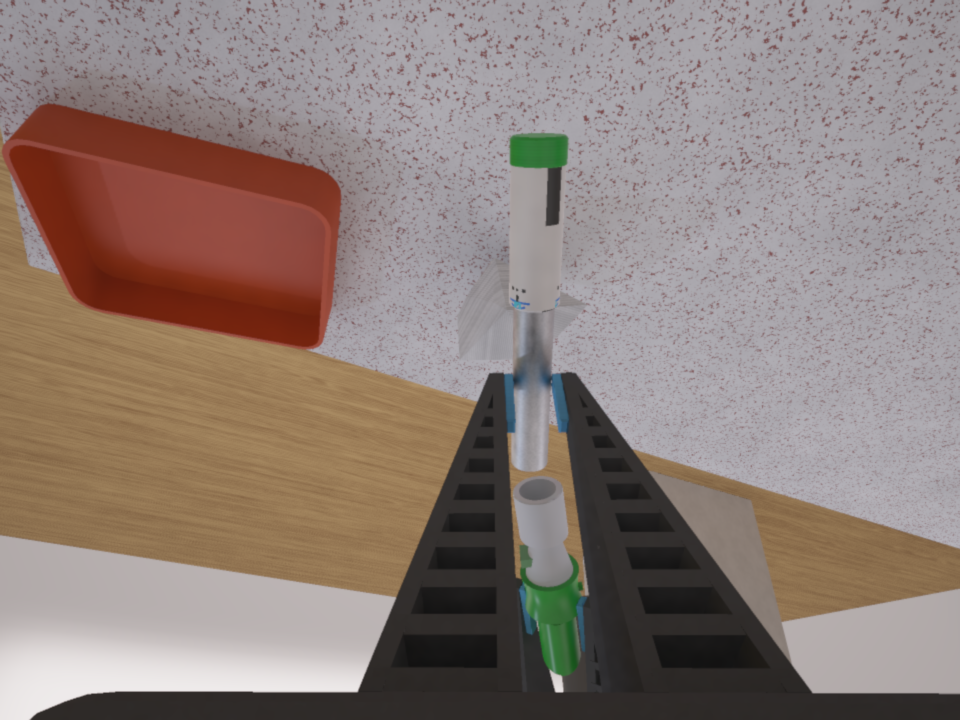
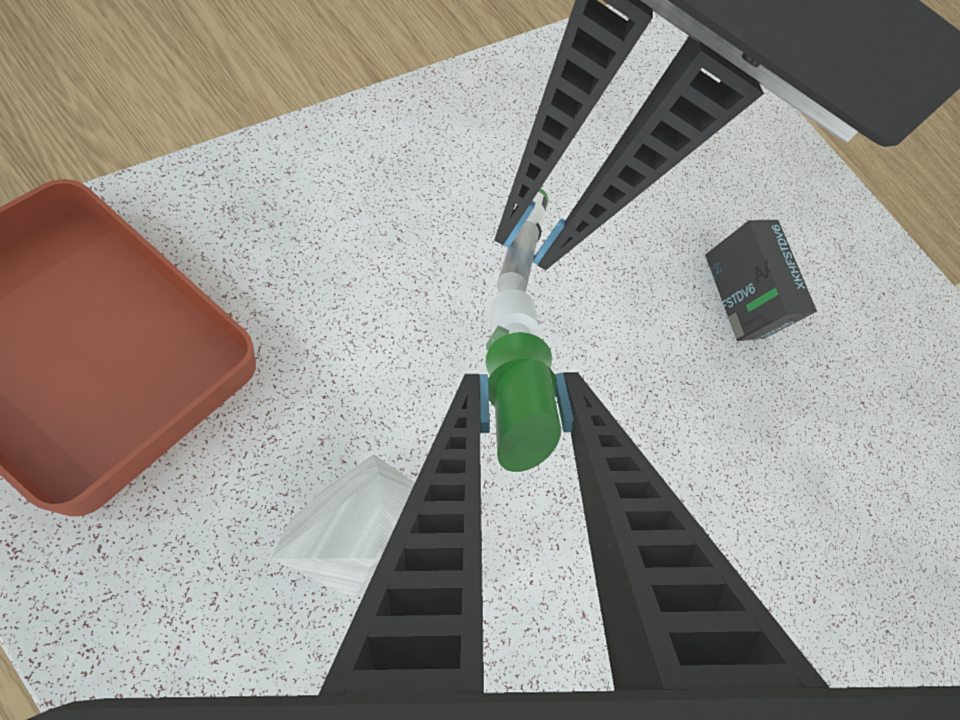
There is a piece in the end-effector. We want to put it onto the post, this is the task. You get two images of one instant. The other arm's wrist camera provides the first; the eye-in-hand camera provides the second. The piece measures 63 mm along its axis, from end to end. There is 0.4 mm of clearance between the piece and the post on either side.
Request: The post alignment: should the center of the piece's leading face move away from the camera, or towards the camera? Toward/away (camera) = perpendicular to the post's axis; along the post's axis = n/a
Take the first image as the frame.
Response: Towards
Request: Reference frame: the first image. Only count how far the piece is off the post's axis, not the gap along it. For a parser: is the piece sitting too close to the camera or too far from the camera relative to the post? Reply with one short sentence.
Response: It is too far from the camera.
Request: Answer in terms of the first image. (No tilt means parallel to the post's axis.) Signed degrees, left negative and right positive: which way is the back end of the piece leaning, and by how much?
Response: +9°
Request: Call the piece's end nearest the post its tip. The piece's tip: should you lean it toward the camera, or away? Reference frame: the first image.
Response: toward
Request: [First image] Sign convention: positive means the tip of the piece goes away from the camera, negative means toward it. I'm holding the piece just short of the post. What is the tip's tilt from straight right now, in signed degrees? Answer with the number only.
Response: 5
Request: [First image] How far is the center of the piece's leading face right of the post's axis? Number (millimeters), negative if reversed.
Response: 2.6
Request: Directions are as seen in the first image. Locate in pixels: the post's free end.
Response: [529, 460]
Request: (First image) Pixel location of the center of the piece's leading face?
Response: [537, 489]
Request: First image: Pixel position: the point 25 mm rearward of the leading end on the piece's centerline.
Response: [547, 558]
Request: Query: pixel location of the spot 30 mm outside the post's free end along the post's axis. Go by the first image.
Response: [526, 541]
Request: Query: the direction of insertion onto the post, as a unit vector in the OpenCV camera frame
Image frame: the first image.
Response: [-0.01, -0.90, -0.44]
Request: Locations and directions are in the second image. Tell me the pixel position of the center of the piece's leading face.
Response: [512, 309]
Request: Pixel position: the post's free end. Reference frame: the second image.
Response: [511, 286]
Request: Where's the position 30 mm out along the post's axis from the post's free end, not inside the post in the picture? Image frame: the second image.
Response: [498, 333]
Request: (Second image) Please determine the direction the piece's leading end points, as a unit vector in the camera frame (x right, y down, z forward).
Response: [-0.01, -0.55, 0.83]
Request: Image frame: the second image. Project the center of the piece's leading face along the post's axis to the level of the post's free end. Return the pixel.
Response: [516, 293]
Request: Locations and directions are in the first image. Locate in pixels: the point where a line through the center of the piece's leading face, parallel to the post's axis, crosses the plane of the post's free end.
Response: [538, 457]
